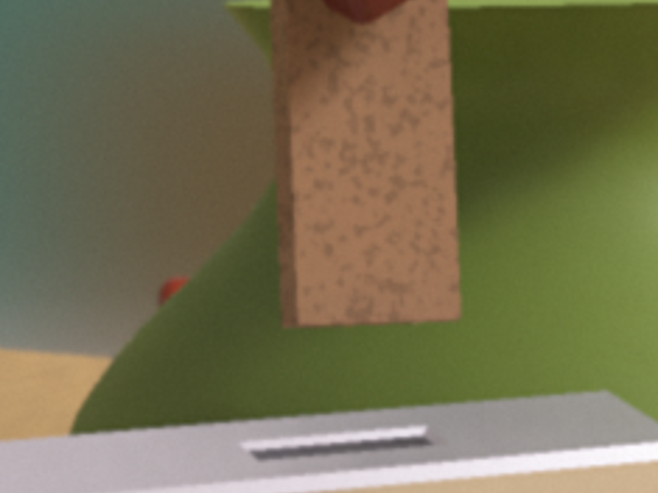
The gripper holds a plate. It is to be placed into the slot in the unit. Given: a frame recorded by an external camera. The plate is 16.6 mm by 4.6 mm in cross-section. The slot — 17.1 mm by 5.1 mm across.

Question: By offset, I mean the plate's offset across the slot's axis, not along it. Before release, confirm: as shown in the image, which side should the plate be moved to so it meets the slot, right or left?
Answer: Left
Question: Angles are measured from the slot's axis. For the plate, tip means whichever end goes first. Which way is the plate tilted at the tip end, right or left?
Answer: Right
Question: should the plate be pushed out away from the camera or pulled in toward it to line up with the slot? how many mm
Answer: pulled in toward the camera, 10.1 mm
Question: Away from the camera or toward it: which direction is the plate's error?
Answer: Away from the camera.
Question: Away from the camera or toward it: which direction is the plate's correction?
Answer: Toward the camera.
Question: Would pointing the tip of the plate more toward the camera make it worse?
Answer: Yes
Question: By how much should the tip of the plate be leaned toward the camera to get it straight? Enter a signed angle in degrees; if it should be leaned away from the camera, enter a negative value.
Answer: -14.0°
